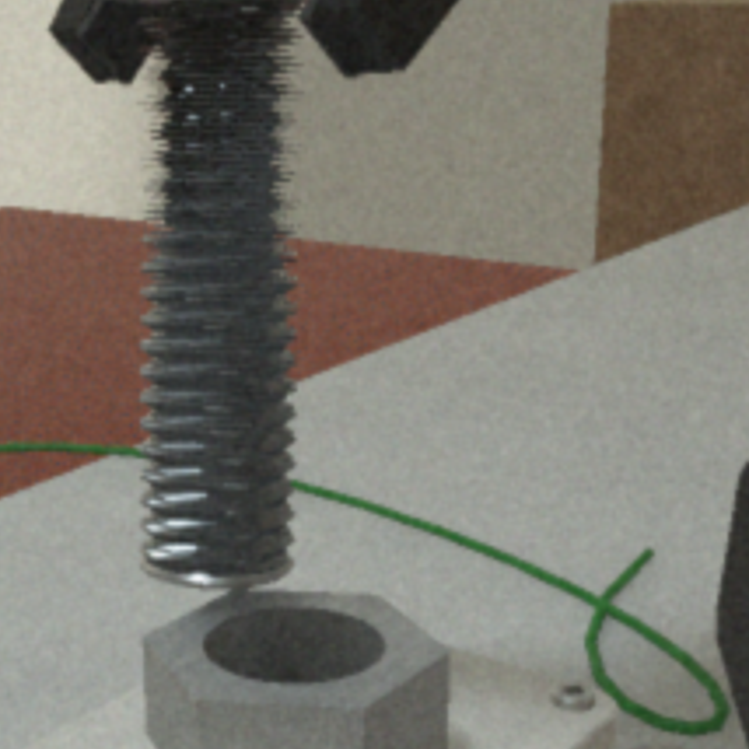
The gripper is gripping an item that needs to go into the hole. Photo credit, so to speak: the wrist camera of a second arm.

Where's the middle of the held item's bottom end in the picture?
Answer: [216, 569]
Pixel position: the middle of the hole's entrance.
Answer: [294, 643]
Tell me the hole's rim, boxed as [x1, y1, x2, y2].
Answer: [202, 606, 385, 684]
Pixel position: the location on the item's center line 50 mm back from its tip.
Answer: [220, 166]
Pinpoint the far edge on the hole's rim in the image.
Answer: [291, 606]
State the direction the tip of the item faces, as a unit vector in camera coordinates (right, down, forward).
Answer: [-0.01, 0.98, 0.20]
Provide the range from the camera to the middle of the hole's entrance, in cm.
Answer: 18.6 cm
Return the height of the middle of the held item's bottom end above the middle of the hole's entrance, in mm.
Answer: 2.3 mm
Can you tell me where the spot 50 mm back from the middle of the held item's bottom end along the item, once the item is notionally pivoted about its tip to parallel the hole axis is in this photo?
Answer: [208, 170]
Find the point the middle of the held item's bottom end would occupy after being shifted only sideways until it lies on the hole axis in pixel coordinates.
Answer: [294, 625]
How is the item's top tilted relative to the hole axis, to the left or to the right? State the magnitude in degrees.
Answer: right, 1.4°
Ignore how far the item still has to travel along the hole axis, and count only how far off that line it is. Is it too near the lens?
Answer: No
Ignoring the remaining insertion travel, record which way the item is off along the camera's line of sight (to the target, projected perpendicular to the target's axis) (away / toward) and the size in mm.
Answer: Away, 17.3 mm
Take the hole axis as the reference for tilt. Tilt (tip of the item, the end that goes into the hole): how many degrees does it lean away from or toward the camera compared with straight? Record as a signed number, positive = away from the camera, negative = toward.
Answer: -6.8°
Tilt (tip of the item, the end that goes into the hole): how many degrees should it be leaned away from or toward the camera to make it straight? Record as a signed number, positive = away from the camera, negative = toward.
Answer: 6.8°
